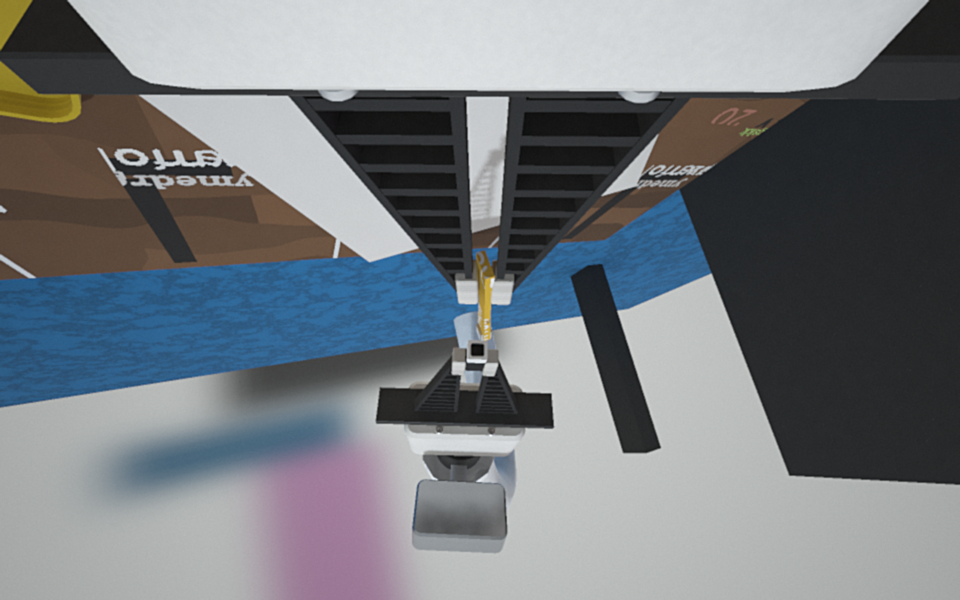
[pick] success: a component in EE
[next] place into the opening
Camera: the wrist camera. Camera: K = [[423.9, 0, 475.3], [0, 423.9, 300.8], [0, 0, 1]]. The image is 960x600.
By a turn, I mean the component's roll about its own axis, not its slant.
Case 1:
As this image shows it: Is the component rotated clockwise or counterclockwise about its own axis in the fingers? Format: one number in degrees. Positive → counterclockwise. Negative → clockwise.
19

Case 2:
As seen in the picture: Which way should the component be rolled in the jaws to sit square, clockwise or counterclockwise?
clockwise
